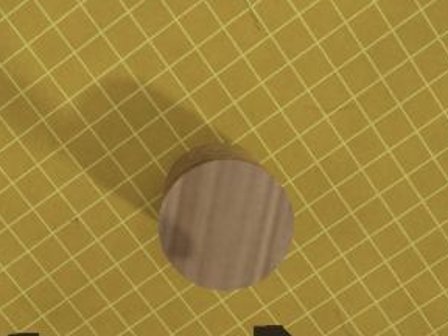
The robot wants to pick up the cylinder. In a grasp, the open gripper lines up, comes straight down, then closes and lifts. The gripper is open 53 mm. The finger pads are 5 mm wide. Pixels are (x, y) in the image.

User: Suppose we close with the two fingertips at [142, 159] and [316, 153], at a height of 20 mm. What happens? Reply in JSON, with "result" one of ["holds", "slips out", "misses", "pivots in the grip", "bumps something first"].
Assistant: {"result": "slips out"}
